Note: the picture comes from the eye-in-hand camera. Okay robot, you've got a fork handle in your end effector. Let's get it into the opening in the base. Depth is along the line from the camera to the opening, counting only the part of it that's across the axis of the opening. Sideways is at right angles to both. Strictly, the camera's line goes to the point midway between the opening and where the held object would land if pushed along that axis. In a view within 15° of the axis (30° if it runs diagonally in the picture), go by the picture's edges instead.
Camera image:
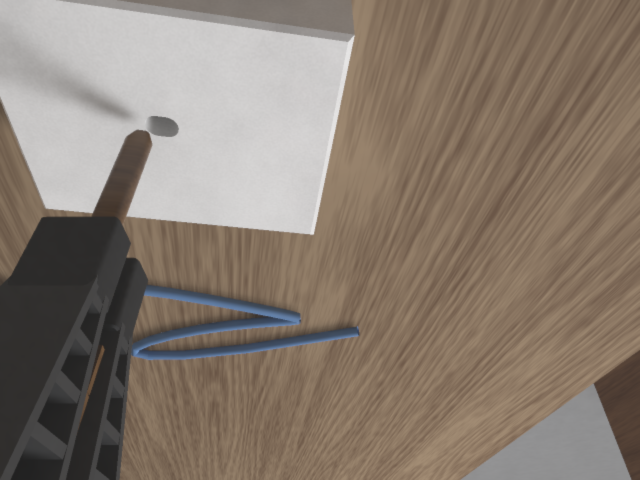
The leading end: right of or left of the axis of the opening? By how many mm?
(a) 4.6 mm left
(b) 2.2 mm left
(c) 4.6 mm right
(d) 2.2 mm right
a
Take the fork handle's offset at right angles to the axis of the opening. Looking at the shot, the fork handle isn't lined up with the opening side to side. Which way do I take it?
Right
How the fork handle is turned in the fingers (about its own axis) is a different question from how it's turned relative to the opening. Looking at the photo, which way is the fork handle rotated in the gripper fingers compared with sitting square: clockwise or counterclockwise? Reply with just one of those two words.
clockwise
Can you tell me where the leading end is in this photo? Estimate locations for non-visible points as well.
[142, 134]
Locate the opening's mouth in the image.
[161, 126]
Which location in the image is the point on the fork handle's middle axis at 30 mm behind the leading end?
[114, 202]
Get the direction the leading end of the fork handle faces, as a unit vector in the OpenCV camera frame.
[0.00, -0.76, 0.65]
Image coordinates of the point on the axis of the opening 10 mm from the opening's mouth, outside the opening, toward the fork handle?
[154, 146]
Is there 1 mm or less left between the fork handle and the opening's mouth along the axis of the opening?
no
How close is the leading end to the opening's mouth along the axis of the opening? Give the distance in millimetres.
4.4 mm
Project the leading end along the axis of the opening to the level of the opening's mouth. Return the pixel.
[145, 125]
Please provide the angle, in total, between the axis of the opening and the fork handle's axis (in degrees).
0 degrees
